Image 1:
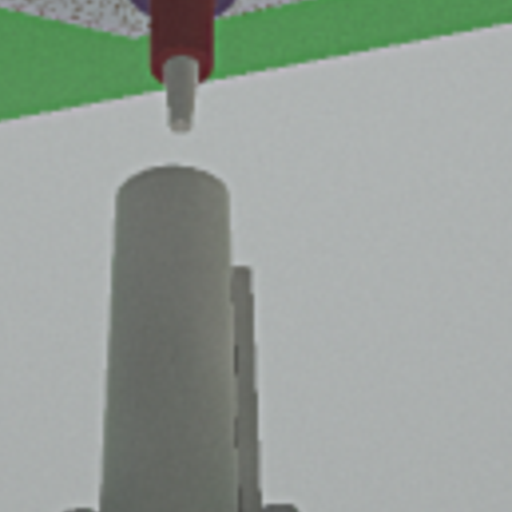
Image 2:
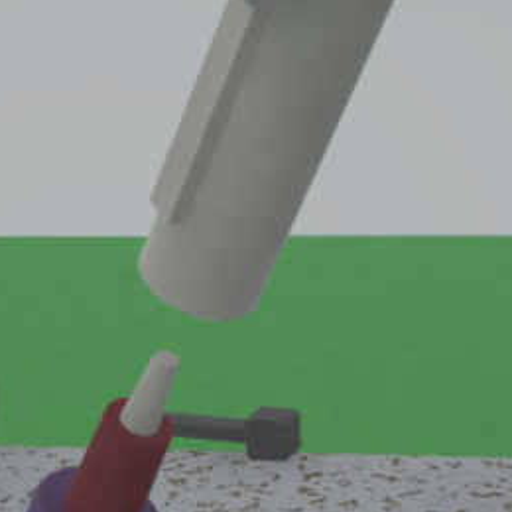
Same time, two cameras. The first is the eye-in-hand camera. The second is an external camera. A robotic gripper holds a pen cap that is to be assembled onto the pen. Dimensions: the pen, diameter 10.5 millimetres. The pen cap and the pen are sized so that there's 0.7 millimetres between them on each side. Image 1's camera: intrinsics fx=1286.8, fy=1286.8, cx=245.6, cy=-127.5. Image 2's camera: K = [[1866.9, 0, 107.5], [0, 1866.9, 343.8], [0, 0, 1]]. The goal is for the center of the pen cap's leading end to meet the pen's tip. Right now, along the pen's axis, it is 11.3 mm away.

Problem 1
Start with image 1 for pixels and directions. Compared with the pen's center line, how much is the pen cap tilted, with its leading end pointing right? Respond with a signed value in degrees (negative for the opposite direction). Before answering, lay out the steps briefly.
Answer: Leading end at [172, 198]
30 mm back along its center line: [170, 414]
If it were straight, that would be at [168, 413]
The difference has a component of 1.5 px right
At about 8.5 px/mm, that's 1.5 / 8.5 = 0.2 mm
Its rear end leans asin(0.2 / 30) = 0° that way
Final answer: 0
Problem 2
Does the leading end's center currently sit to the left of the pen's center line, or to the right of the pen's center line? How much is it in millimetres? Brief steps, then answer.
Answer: Leading end at [172, 198], pen at [180, 126]
Gap along the axis ≈ 11.3 mm
Pushed straight on, it lands at [174, 131]
Its miss has a component of 6.4 px left
Scale that way ≈ 7.06 px/mm
Offset = 6.4 / 7.06 = 0.9 mm
Final answer: left, 0.9 mm
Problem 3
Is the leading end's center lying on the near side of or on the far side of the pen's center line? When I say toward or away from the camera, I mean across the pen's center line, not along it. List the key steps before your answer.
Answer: Image 1: leading end at [172, 198], pen at [180, 126]
Image 2: leading end at [197, 282], pen at [167, 358]
Let g be the gap along the axis, d the offset away from image 1's camera, and s the offset to the right in image 1
s ≈ -0.9 mm
In image 1 it looks 9.6 mm out along the axis: 0.79 g + 0.62 d = 9.6
In image 2 it looks -0.3 mm across the axis (right is positive): -0.78 d - 0.62 s = -0.3
Solving: g = 11.3 mm, d = 1.1 mm
Final answer: far side
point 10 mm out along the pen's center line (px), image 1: [179, 186]
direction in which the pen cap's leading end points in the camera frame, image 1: [-0.03, -0.66, 0.75]
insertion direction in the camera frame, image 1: [-0.03, -0.65, 0.76]
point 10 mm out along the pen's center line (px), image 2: [193, 296]
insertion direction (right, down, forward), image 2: [-0.31, 0.76, 0.57]
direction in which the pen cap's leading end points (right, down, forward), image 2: [-0.30, 0.76, 0.57]
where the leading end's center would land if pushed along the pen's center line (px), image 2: [167, 351]
